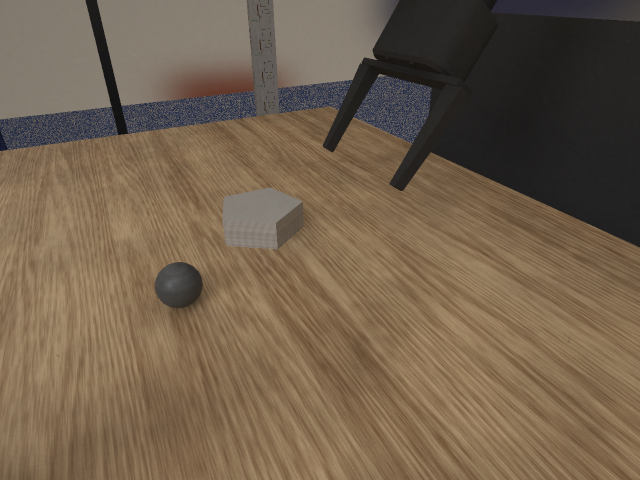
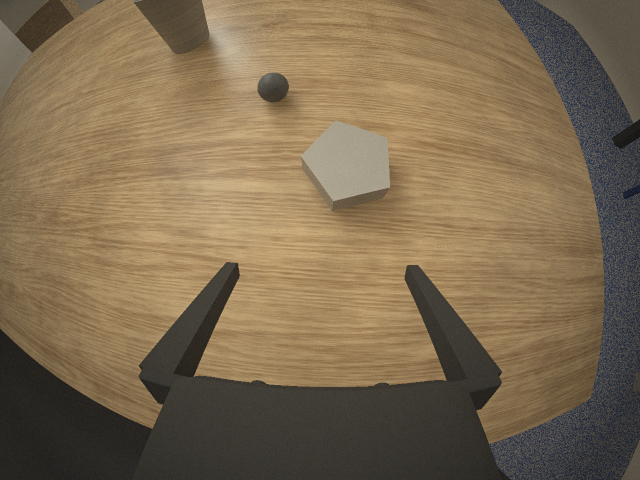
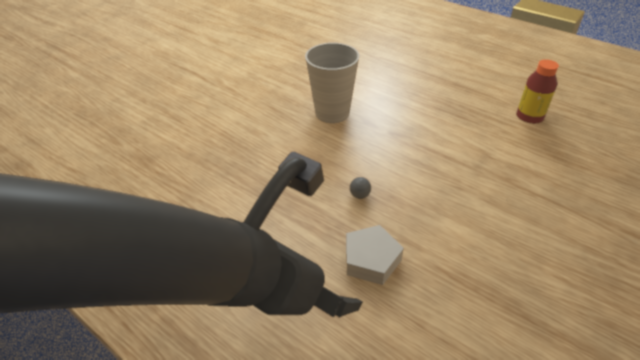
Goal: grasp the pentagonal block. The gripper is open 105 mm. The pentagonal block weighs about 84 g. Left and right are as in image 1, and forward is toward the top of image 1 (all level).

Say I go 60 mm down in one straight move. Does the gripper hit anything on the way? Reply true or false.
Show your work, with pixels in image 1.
Path of the gripper's tip: (357, 166) to (356, 224)
Height above the table: 50 mm to -10 mm
After 48 mm, a finger hits the table at (332, 196).
Answer: true
